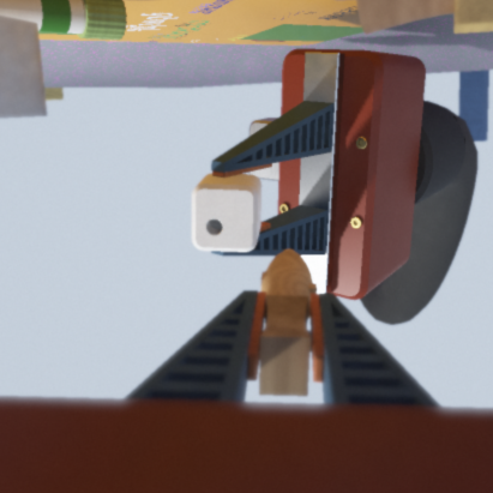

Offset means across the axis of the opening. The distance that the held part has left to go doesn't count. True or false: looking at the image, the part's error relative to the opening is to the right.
True
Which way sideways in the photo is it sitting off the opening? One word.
right
